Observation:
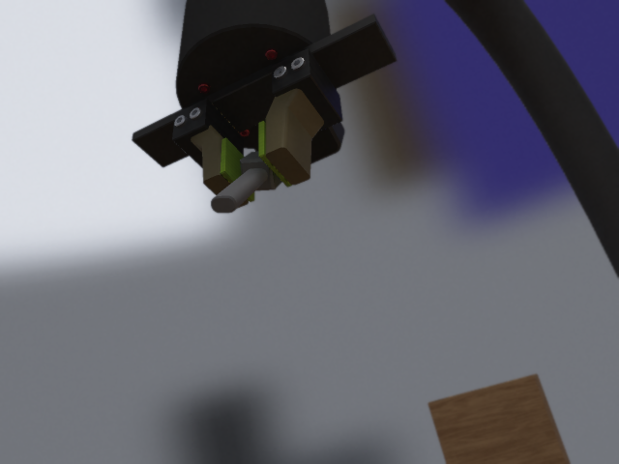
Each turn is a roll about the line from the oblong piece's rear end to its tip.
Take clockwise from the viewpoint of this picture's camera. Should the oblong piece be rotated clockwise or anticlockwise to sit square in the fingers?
Anticlockwise
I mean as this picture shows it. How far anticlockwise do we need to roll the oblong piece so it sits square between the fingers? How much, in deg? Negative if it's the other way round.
19
